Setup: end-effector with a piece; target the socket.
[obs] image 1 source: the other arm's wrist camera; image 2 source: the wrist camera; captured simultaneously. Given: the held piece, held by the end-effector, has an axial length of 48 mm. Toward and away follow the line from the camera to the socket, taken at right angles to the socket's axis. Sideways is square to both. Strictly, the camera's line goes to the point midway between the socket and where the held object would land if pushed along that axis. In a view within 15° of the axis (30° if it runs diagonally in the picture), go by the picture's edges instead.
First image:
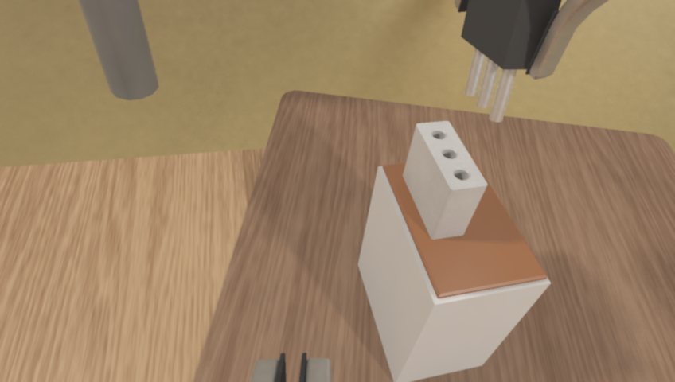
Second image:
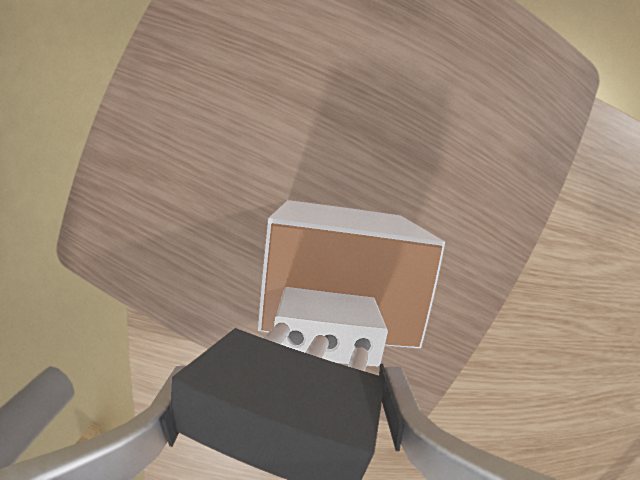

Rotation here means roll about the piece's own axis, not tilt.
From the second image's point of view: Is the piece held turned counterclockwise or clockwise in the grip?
clockwise
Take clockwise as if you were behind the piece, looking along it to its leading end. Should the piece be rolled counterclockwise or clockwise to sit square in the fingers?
counterclockwise
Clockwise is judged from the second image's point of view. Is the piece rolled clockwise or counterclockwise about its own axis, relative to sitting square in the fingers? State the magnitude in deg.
clockwise, 14.6 deg
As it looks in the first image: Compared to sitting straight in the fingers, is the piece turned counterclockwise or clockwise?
clockwise
